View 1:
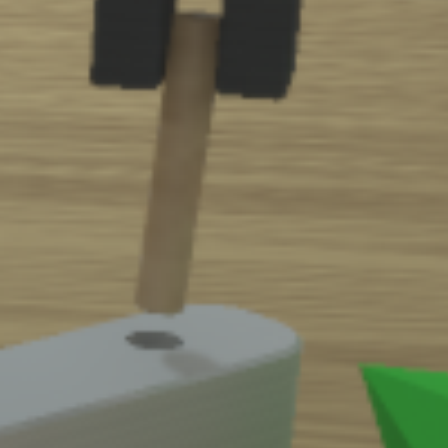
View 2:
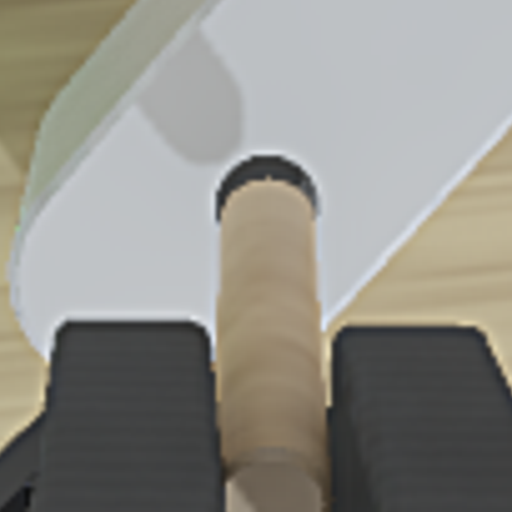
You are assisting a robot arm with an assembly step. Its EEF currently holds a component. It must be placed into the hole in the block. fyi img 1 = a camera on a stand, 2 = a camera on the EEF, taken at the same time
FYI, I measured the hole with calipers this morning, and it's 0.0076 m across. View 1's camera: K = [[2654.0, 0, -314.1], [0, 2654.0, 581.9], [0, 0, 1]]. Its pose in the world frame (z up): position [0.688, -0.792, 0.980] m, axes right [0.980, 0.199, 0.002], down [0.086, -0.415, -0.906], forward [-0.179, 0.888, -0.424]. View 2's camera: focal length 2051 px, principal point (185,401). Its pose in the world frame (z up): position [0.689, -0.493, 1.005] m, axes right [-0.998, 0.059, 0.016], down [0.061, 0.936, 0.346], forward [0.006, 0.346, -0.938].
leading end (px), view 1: (158,310)
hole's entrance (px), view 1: (154,340)
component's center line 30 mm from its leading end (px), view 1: (190,81)
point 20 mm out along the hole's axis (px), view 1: (166,194)
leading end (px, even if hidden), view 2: (267,220)
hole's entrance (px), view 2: (266,205)
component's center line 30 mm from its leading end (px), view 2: (270,427)
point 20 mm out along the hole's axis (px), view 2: (283,286)
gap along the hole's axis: 0.43 cm
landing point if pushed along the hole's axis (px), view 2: (264,205)
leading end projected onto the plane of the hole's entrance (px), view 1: (155,340)
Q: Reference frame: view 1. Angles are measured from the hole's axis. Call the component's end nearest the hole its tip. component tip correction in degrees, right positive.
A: 3
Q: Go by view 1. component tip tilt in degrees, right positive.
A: -3
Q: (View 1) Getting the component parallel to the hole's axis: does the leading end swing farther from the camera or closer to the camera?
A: farther
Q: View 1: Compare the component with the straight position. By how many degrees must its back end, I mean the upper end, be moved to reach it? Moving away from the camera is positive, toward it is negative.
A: -8°
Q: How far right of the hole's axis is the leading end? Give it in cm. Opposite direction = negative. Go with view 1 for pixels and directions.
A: 0.02
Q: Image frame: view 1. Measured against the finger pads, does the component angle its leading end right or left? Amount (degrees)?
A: left, 2°
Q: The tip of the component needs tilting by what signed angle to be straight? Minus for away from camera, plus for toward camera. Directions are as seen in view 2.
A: -8°
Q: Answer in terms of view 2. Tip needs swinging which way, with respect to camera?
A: Away from the camera.
